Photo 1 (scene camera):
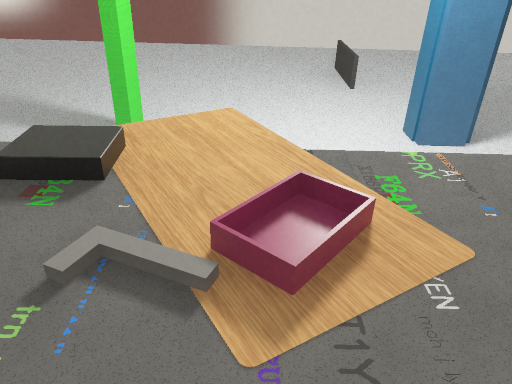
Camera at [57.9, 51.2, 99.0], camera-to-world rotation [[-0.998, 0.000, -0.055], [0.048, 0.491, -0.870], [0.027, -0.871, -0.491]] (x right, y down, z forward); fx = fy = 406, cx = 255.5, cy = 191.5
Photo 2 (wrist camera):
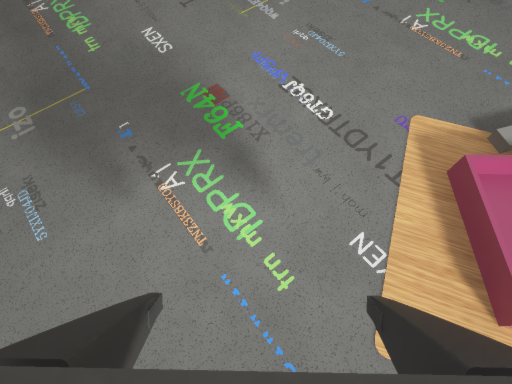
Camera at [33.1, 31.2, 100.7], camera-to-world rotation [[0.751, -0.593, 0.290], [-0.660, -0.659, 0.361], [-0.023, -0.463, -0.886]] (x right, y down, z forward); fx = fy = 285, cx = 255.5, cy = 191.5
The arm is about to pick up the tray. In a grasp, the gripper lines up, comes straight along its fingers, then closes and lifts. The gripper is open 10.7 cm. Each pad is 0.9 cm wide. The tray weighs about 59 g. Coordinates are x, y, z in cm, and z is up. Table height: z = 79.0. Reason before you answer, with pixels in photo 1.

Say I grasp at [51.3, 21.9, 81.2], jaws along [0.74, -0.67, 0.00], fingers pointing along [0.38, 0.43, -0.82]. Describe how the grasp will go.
Open fingertips: [262, 185] and [370, 229]
Their height above the table: 2.2 cm
Way in: clear.
The fingers overlap it by 0.8 cm from their tips.
Width at the pads: 7.9 cm
Once gripped, the pads press on it head-on.
Weight: about 59 g
Center of mass: [296, 226]
The pads can hold that.
Answer: It's held firmly, and lifts cleanly.
